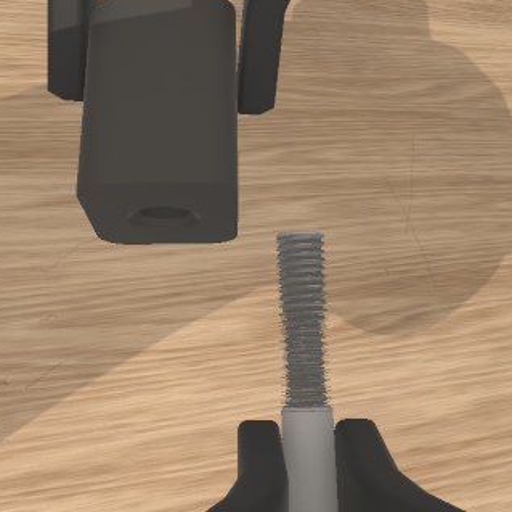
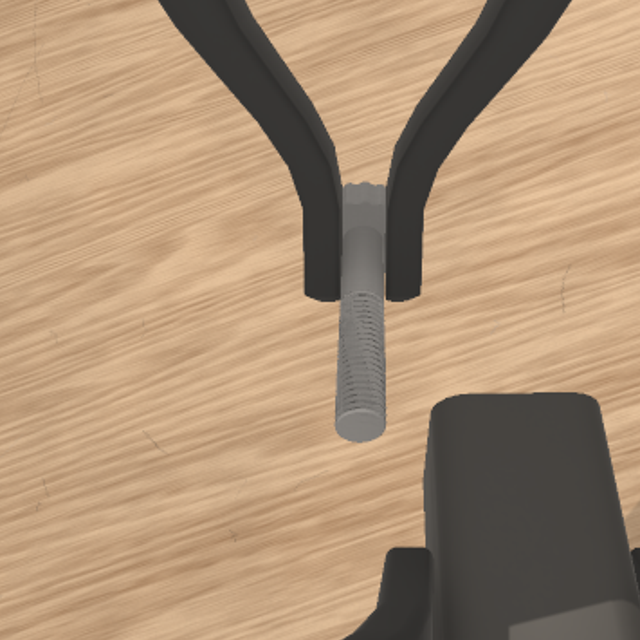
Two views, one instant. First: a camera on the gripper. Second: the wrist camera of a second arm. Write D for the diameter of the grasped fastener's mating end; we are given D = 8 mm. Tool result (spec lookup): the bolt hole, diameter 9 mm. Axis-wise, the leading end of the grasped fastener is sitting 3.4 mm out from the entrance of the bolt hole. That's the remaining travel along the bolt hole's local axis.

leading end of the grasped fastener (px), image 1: [299, 234]
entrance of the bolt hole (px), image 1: [164, 219]
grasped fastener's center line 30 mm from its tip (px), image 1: [308, 436]
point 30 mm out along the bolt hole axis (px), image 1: [158, 414]
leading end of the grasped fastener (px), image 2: [360, 427]
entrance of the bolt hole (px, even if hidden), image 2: [505, 451]
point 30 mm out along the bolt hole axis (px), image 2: [487, 297]
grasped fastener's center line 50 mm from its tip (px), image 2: [363, 222]
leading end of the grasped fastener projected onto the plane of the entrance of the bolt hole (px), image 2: [360, 448]
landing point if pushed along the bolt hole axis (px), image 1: [298, 214]

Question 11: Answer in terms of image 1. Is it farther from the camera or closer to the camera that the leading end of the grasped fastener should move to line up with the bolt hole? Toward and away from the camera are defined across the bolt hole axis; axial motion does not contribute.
farther

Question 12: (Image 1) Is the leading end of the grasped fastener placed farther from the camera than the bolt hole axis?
no

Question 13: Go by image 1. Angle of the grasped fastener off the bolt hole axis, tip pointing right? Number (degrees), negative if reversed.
0

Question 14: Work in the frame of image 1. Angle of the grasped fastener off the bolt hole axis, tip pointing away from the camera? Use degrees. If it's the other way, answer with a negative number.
-8

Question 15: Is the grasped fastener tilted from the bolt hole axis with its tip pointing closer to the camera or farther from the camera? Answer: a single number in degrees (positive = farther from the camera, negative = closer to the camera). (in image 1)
-8

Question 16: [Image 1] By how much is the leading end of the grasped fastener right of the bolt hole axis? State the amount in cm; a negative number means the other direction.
2.21

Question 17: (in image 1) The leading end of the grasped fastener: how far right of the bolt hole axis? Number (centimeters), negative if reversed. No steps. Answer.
2.21
